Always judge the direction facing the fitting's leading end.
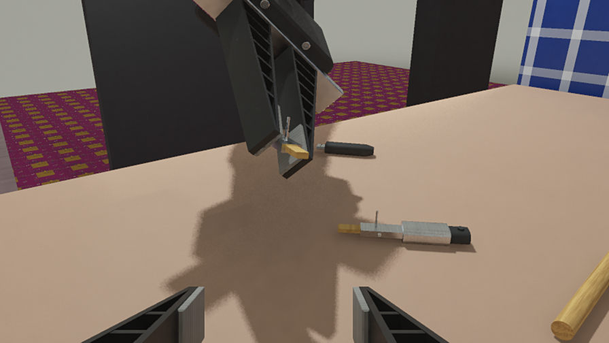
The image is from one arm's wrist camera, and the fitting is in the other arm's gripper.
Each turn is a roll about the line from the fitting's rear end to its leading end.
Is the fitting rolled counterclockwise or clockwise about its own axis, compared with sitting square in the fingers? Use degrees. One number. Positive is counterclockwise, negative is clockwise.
32
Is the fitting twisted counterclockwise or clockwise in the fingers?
counterclockwise
